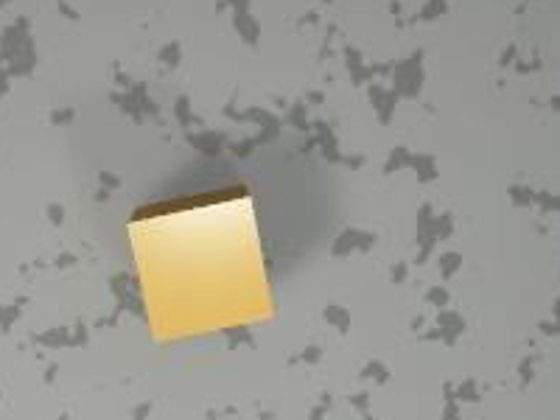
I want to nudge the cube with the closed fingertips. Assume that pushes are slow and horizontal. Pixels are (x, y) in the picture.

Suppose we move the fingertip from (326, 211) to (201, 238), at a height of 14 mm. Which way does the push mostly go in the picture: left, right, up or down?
left

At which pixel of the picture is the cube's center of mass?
(201, 260)

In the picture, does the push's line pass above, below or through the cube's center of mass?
Above it

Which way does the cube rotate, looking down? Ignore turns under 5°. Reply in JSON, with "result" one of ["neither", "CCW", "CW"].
{"result": "CCW"}
